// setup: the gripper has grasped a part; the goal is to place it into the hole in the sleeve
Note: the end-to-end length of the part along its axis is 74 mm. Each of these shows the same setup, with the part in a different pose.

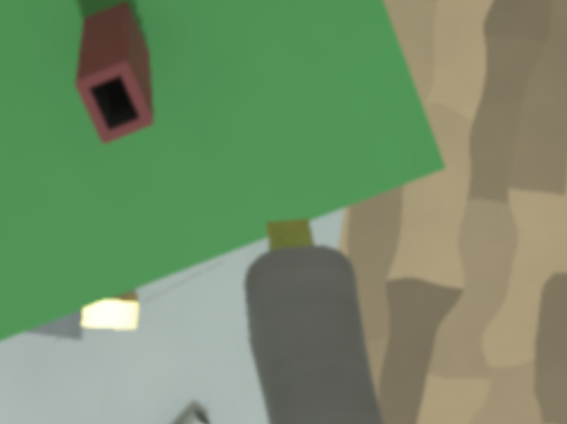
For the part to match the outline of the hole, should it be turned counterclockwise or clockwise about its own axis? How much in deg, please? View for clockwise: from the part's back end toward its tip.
16.7 degrees counterclockwise

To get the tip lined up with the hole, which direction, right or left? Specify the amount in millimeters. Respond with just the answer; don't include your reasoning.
25 mm left

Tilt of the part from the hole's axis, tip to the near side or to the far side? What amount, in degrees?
1.5 degrees to the near side
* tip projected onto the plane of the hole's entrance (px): [249, 106]
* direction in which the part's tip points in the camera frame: [0.00, -0.31, 0.95]

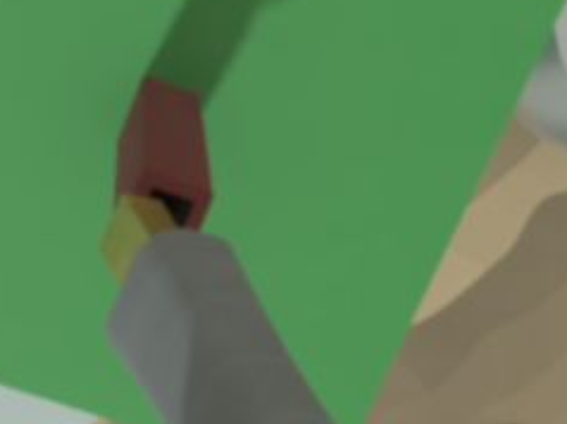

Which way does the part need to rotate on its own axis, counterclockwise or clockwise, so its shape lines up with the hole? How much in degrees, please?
2.1 degrees counterclockwise

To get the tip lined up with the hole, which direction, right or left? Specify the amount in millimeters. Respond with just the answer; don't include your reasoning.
5 mm right

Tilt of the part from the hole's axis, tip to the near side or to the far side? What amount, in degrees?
9.1 degrees to the near side
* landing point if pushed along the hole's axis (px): [128, 215]
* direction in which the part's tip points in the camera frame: [-0.34, -0.39, 0.85]
